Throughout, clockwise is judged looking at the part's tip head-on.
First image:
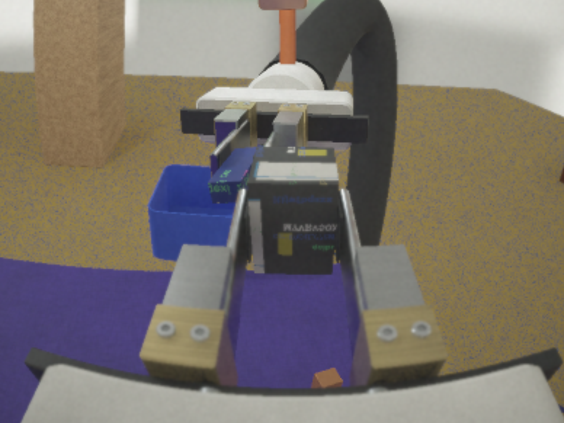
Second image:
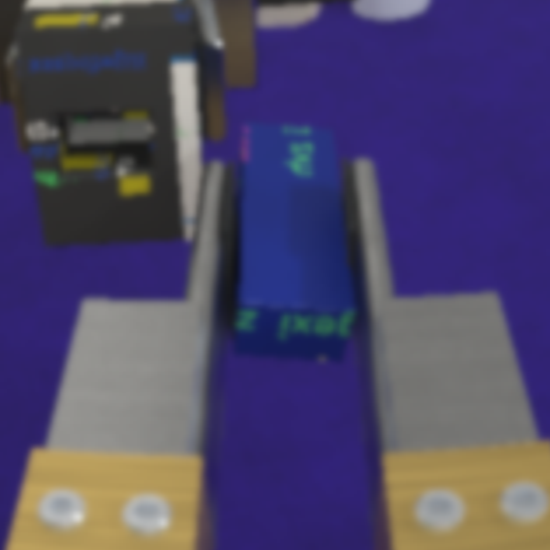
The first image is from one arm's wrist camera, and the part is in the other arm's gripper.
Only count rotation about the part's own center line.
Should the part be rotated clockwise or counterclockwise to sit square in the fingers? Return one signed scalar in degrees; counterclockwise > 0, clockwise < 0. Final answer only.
-8
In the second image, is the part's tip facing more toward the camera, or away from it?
away
